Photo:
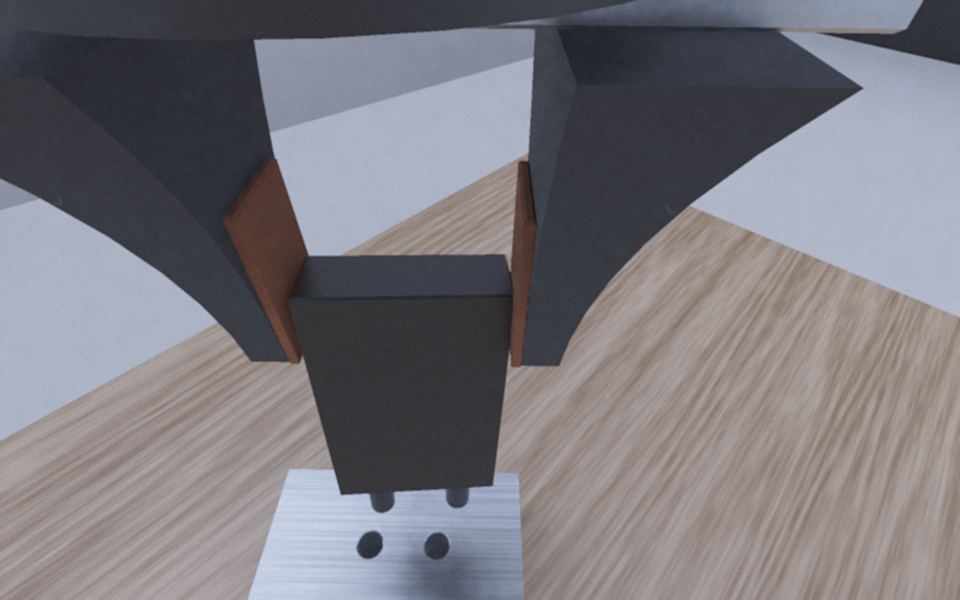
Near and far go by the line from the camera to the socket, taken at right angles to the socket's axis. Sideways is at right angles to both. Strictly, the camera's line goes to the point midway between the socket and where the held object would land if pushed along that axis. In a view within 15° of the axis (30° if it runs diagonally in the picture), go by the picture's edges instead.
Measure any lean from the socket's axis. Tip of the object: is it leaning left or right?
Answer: Left.
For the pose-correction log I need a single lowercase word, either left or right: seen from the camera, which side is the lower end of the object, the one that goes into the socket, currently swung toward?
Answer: left
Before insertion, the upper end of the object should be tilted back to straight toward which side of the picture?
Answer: Left
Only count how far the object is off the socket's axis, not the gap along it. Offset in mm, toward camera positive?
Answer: -1.8 mm
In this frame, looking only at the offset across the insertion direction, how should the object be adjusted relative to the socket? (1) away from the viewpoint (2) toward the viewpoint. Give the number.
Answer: 2
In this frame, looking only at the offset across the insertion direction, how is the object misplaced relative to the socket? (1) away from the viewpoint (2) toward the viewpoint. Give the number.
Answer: 1
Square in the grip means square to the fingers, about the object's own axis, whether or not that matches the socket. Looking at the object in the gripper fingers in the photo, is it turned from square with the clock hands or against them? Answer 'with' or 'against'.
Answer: against
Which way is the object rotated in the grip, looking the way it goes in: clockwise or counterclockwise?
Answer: counterclockwise
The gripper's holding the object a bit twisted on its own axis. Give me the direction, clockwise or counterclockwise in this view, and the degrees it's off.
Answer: Counterclockwise, 6°
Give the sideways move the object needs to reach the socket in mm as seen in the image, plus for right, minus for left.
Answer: -7.3 mm
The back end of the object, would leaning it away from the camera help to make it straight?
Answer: No
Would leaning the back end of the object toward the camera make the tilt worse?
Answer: No
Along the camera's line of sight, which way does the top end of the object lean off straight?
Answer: Away from the camera
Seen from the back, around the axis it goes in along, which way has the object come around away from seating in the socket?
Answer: Counterclockwise
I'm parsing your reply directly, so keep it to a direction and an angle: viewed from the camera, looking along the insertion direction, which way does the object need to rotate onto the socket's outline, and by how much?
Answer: clockwise 6°
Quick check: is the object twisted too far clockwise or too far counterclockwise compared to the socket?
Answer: counterclockwise
